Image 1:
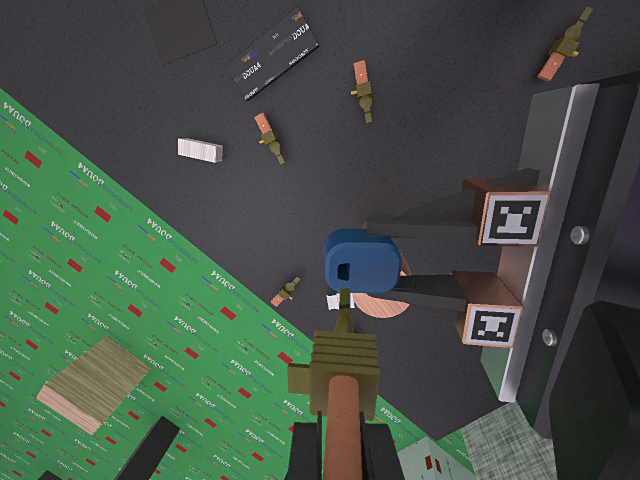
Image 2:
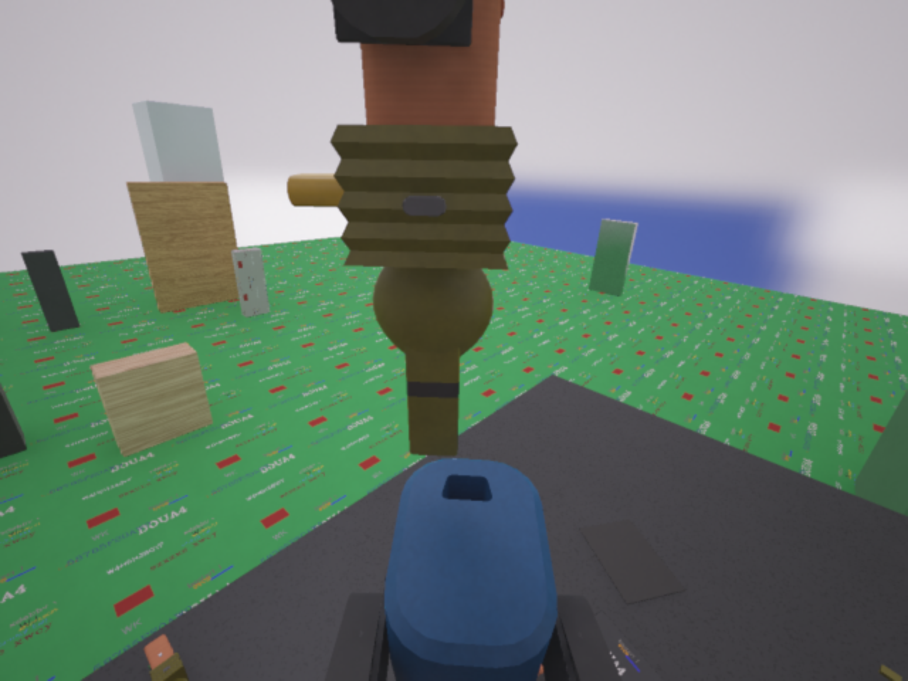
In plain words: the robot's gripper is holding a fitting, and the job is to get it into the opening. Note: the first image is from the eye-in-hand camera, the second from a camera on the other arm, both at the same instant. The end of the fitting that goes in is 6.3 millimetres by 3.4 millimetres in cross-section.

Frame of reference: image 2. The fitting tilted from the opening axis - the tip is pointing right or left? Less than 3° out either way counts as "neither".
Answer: neither
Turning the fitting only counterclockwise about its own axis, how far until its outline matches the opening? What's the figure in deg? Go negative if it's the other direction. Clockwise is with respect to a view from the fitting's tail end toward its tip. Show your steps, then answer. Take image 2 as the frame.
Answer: Across its tip, its midline runs from [411, 446] to [457, 447]
Matched to the opening, that would run from [411, 446] to [457, 447]
So it's rolled about 0°
So: 0
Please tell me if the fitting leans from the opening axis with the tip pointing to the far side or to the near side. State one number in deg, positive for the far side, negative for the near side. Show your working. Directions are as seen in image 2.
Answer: If it were straight, the fitting would be seen about 43° from end-on
It's seen about 49° from end-on
Its tail end leans 49 - 43 = 6° to the far side, so its tip points to the near side
So: -6
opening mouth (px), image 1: [343, 271]
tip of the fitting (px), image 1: [344, 295]
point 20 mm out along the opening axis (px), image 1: [349, 304]
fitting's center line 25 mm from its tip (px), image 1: [343, 351]
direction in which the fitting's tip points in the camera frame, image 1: [0.10, -0.38, 0.92]
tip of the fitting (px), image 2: [434, 447]
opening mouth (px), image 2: [467, 487]
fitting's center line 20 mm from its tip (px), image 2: [433, 307]
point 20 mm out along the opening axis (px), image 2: [475, 374]
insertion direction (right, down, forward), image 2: [-0.03, 0.85, 0.52]
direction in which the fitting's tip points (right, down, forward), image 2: [-0.01, 0.90, 0.44]
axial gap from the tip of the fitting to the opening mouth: 7.7 mm
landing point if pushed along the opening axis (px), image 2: [434, 485]
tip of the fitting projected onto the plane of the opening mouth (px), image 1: [342, 283]
